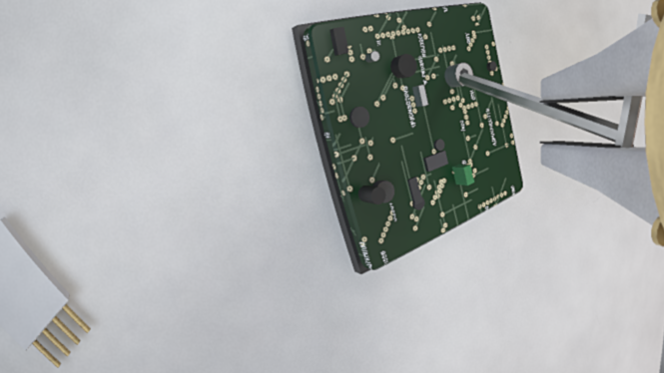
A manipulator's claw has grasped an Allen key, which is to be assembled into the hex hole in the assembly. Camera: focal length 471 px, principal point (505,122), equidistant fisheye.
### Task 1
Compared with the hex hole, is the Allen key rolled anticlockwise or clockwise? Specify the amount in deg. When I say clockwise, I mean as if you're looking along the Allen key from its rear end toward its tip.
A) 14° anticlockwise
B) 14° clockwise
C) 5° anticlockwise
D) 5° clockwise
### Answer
B
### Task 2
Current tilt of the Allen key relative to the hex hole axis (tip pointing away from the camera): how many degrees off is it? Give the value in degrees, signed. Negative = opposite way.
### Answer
17
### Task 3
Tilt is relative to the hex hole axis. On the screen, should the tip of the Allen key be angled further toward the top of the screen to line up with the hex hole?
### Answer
No
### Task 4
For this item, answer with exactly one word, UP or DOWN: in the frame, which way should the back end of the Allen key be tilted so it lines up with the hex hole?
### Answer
UP
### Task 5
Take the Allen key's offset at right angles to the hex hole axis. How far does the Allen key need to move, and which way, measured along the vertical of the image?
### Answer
2 mm toward the top
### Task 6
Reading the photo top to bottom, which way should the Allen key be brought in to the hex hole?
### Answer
Toward the top
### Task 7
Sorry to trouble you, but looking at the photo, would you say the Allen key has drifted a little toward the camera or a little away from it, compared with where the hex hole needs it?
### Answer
toward
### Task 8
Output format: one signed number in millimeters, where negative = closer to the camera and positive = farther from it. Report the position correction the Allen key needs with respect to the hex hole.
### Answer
4
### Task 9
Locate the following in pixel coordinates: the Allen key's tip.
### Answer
(463,78)
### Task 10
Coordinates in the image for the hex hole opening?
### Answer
(464,74)
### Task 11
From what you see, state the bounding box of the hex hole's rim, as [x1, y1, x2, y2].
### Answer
[459, 68, 469, 80]
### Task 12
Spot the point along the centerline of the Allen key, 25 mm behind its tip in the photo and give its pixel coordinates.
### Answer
(499,91)
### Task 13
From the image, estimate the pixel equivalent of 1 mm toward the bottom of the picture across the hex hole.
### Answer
2.7
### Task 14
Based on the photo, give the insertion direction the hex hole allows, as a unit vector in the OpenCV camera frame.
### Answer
[-0.74, 0.04, 0.67]
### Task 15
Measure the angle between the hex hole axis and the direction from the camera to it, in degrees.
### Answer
44
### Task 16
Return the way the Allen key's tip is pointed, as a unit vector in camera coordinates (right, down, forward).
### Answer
[-0.54, -0.24, 0.81]
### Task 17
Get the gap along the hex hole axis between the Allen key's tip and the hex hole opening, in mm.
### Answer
3
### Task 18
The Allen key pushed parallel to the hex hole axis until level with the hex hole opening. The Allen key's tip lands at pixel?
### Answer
(457,79)
